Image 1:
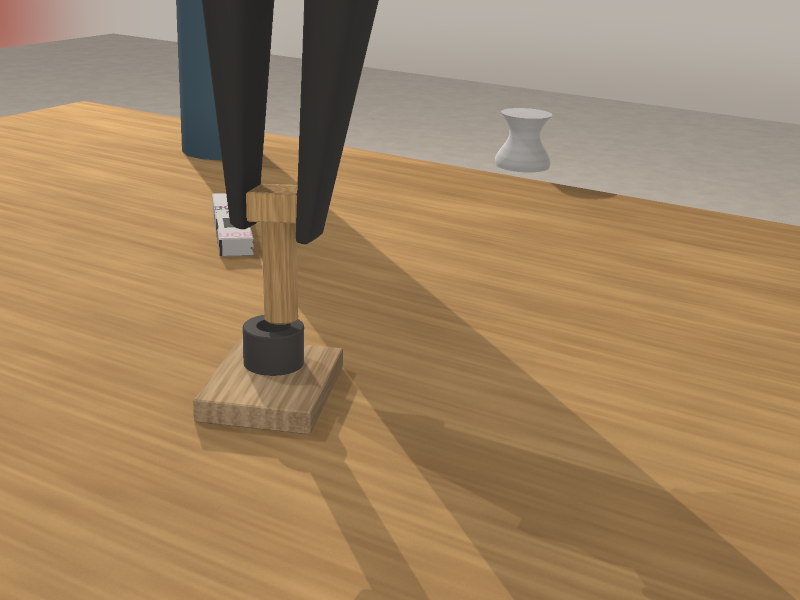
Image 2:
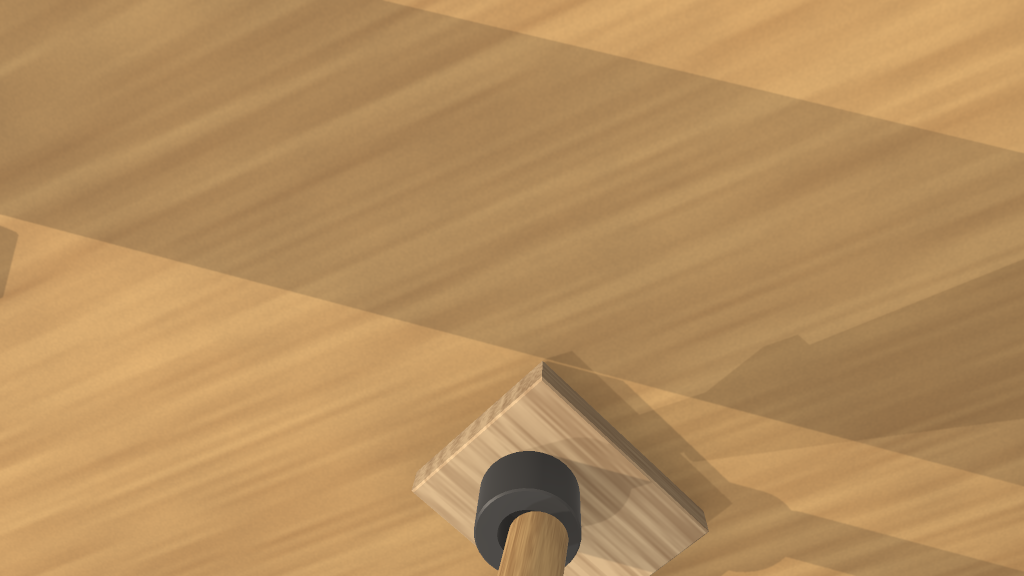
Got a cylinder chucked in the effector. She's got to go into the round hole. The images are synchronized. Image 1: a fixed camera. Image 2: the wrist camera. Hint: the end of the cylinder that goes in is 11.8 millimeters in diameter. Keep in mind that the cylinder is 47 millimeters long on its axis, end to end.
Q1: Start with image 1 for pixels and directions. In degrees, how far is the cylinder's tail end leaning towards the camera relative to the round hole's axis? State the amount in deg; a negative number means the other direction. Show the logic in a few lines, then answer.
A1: If it were straight, the cylinder would be seen about 67° from end-on
It's seen about 72° from end-on
Its tail end leans 72 - 67 = 5° farther from the camera, so its tip points closer to the camera
So: -5
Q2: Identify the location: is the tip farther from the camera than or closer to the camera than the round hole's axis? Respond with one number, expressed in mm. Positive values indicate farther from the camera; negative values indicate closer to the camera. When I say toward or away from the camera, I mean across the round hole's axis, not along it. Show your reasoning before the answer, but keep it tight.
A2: Image 1: tip at [281, 320], round hole at [273, 325]
Image 2: tip at [538, 535], round hole at [527, 535]
Let g be the gap along the axis, d the offset away from image 1's camera, and s the offset to the right in image 1
s ≈ 2.8 mm
In image 1 it looks 1.8 mm out along the axis: 0.92 g + 0.4 d = 1.8
In image 2 it looks 2.2 mm across the axis (right is positive): -0.89 d + 0.46 s = 2.2
Solving: g = 2.4 mm, d = -1.0 mm
So: -1.0
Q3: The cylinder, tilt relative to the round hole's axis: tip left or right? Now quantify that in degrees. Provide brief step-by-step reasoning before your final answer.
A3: Tip at [281, 320]
30 mm back along its center line: [279, 236]
If it were straight, that would be at [281, 239]
The difference has a component of 1.7 px left
At about 2.94 px/mm, that's 1.7 / 2.94 = 0.6 mm
Its tail end leans asin(0.6 / 30) = 1° that way, so its tip points right
So: 1° right
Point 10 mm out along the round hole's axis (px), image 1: [273, 299]
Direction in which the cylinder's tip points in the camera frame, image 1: [-0.01, 0.96, 0.28]
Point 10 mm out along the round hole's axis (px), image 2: [525, 567]
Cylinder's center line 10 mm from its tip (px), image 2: [532, 566]
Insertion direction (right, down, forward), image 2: [0.05, -0.35, 0.94]
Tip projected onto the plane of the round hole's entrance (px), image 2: [538, 527]
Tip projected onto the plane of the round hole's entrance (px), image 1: [281, 326]
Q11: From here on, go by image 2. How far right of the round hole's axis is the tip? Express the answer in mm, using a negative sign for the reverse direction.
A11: 2.2
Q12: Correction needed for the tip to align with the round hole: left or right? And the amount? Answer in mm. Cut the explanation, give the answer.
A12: 2.2 mm left
